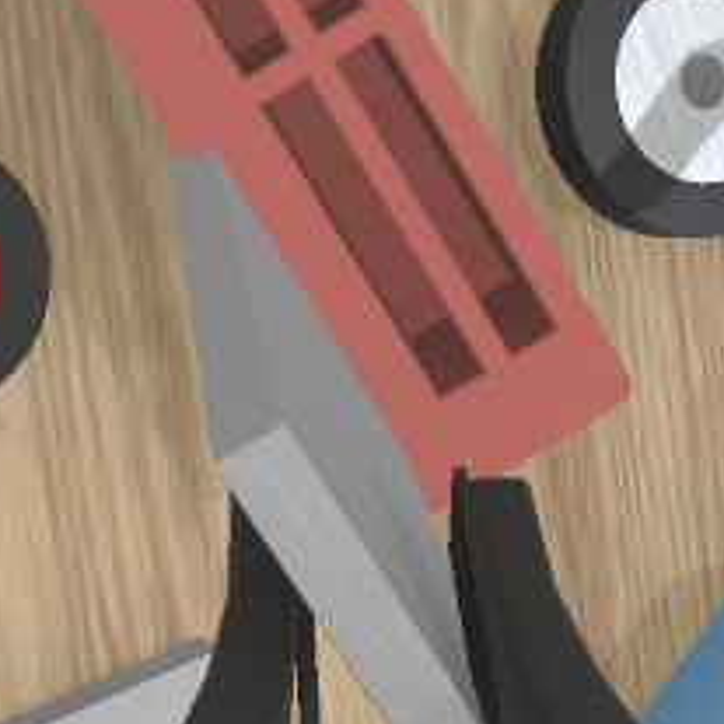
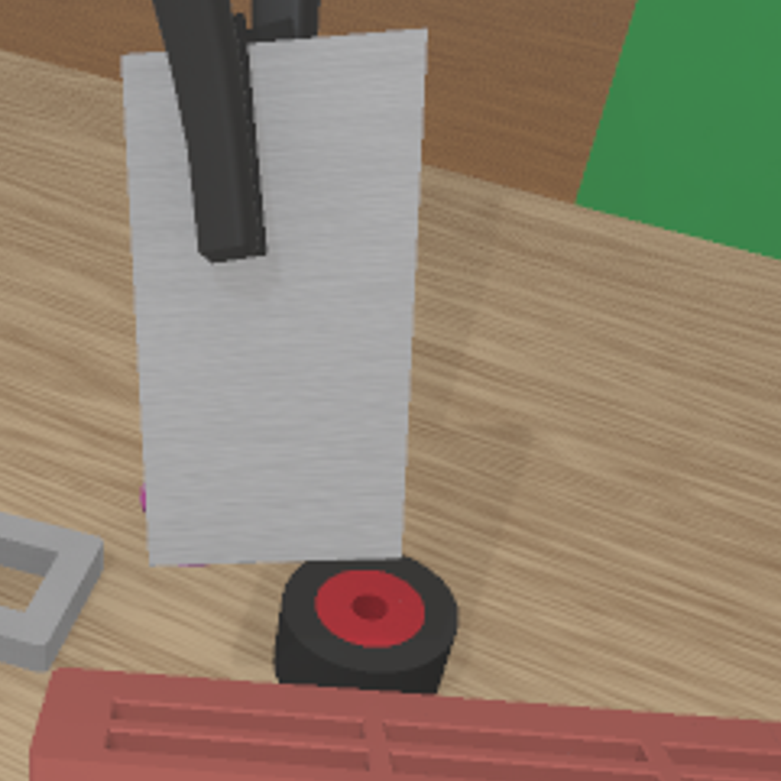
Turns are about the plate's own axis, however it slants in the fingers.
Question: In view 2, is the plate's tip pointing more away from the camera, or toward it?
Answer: away
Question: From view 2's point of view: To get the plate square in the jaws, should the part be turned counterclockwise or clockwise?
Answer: clockwise
